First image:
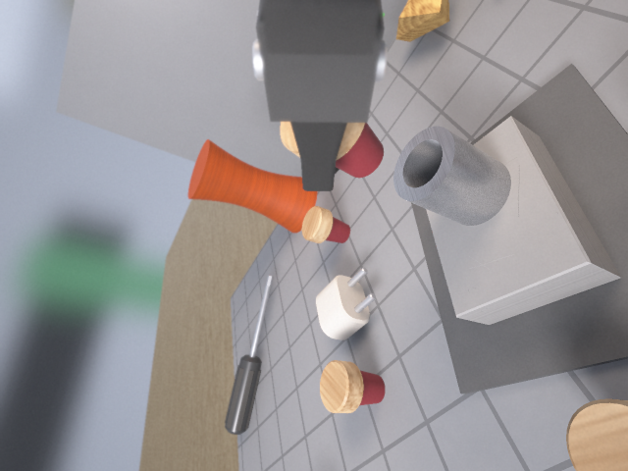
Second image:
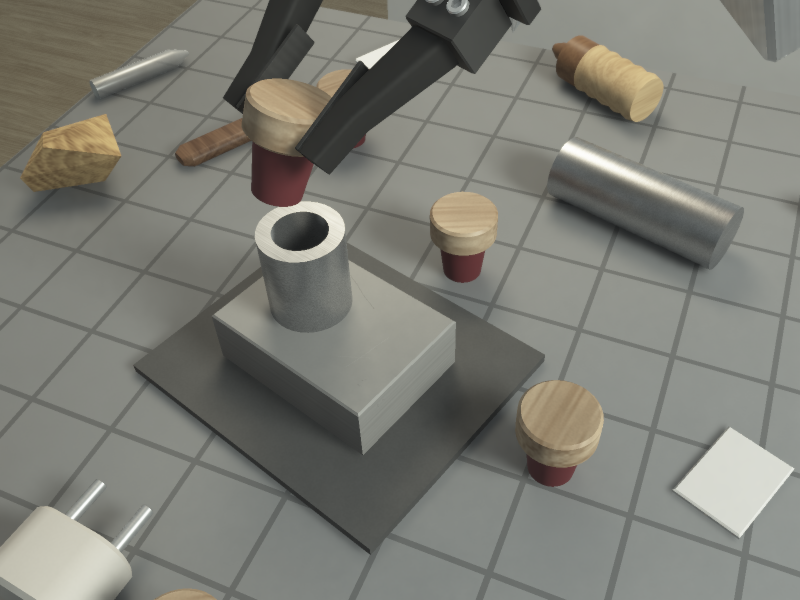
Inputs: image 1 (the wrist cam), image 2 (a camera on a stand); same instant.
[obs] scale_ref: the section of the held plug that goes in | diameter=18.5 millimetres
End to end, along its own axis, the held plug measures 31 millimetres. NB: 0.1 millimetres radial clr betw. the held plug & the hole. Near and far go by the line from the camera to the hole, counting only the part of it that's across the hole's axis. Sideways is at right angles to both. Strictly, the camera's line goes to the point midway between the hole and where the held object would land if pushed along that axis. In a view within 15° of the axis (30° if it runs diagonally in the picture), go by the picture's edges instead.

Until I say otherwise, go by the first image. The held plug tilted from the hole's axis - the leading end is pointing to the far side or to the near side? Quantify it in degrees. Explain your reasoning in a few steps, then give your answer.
If it were straight, the held plug would be seen about 58° from end-on
It's seen about 44° from end-on
Its rear end leans 58 - 44 = 14° to the near side, so its leading end points to the far side
Final answer: far side, 14 degrees
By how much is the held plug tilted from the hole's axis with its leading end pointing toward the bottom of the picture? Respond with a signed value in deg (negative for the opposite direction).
+11
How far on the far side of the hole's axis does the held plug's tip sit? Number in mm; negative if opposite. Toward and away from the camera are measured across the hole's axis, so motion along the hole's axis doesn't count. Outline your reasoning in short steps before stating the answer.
The first image: leading end at (364, 158), hole at (421, 163)
The second image: leading end at (276, 192), hole at (299, 230)
Let g be the gap along the axis, d the offset away from the first image's camera, and s the offset downward in the first image
s ≈ 7.1 mm
In the first image it looks 18.2 mm out along the axis: 0.77 g + 0.64 d - 0.02 s = 18.2
In the second image it looks -4.9 mm across the axis (right is positive): -0.95 d - 0.3 s = -4.9
Solving: g = 21.4 mm, d = 2.9 mm
Final answer: +2.9
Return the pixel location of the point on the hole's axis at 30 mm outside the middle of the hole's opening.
(358, 131)
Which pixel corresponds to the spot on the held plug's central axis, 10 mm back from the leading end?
(349, 144)
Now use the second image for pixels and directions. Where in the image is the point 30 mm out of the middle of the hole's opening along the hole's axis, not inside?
(287, 155)
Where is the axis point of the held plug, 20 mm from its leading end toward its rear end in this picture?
(287, 132)
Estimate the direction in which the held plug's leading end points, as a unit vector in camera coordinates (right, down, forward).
[-0.24, 0.77, 0.59]
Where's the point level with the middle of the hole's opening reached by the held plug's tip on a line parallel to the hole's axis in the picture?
(286, 245)
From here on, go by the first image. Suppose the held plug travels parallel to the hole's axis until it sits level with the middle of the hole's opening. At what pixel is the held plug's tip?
(407, 178)
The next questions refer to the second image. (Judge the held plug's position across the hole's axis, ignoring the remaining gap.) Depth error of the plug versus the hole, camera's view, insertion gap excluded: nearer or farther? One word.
nearer
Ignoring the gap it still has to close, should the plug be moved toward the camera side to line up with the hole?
No
